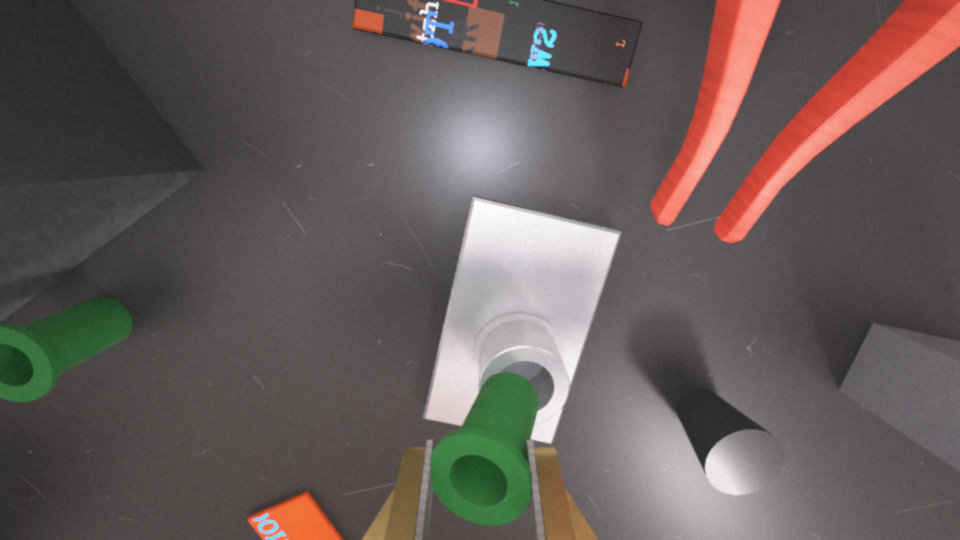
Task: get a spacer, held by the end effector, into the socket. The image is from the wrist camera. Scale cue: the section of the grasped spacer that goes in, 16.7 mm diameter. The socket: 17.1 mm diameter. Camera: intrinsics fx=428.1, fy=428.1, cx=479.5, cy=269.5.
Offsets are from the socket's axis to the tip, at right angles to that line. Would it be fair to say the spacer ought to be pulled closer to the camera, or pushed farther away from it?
pulled
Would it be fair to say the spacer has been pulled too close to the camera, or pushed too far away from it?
pushed
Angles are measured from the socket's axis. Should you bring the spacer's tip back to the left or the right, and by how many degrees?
The left, 16°
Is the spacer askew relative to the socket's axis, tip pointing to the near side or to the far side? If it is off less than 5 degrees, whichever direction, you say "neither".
neither
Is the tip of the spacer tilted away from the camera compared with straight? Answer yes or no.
yes
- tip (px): [509, 399]
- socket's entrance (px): [524, 388]
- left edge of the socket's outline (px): [494, 392]
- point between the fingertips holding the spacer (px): [479, 452]
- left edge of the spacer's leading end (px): [480, 399]
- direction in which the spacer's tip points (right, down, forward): [0.27, -0.26, 0.93]
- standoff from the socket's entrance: 0.2 cm
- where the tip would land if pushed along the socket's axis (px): [508, 394]
